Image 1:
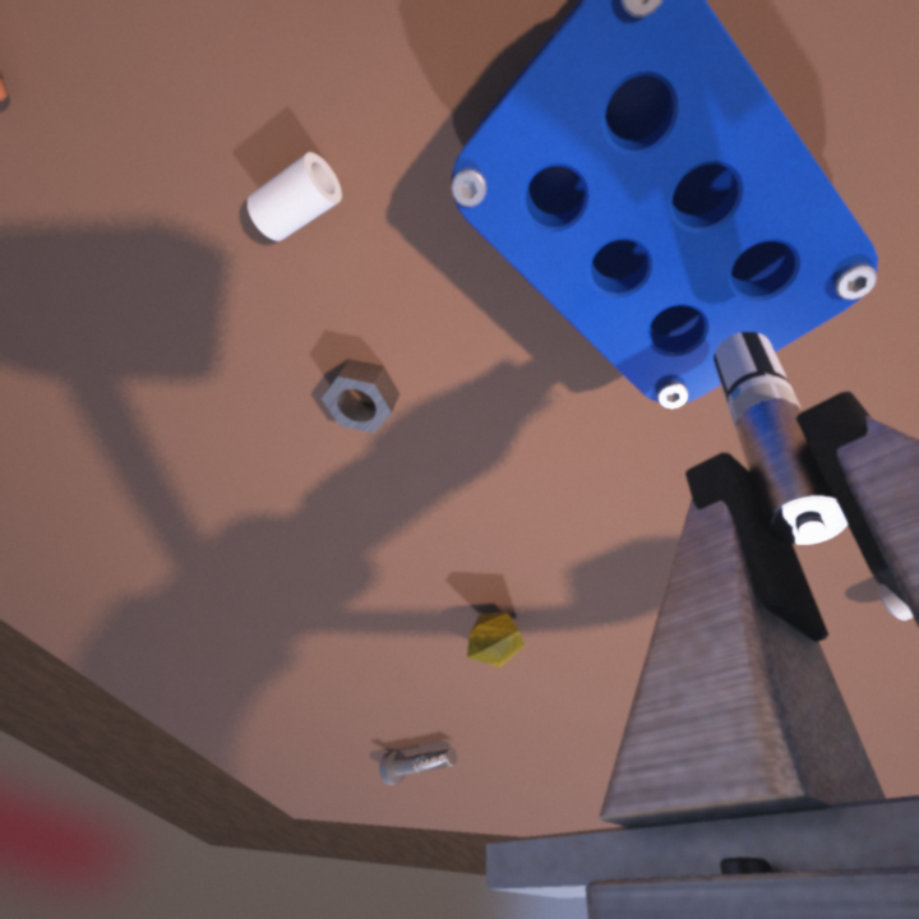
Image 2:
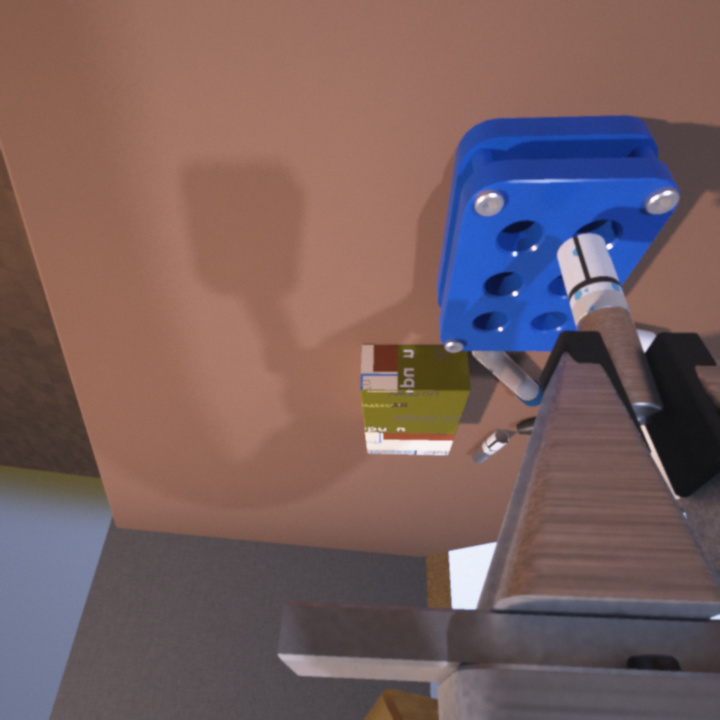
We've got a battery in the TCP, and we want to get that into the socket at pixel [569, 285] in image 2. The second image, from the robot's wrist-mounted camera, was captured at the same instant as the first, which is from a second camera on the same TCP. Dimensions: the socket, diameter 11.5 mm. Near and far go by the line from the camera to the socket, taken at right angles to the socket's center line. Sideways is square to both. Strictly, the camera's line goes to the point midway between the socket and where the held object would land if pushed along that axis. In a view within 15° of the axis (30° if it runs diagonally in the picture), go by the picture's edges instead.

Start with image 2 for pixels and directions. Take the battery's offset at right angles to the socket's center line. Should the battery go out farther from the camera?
Yes

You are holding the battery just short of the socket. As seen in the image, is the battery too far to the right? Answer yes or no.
Yes

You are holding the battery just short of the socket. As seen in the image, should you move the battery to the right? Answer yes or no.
No

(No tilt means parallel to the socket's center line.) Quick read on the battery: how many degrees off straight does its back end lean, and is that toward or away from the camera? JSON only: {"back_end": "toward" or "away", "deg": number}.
{"back_end": "toward", "deg": 2}

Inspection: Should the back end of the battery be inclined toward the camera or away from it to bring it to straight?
The back end should be inclined 2° away from the camera.

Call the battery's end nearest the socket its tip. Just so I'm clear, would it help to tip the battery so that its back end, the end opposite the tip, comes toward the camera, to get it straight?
No
